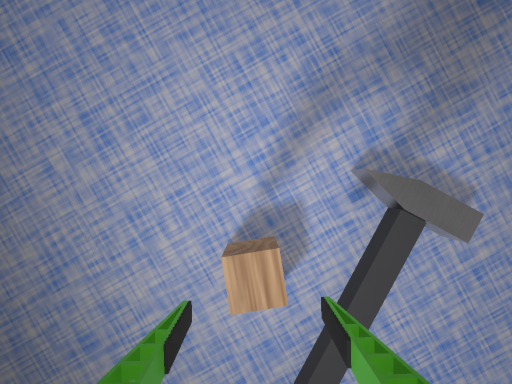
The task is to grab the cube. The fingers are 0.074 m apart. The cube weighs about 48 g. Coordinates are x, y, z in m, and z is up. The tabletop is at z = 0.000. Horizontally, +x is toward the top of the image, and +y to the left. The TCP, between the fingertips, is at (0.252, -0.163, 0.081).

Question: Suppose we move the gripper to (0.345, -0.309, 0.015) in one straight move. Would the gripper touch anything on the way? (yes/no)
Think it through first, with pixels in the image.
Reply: Path of the gripper's tip: (256, 309) to (428, 159)
Height above the table: 0.081 m to 0.015 m
After 0.157 m, a finger hits the hammer at (364, 169).
Answer: yes
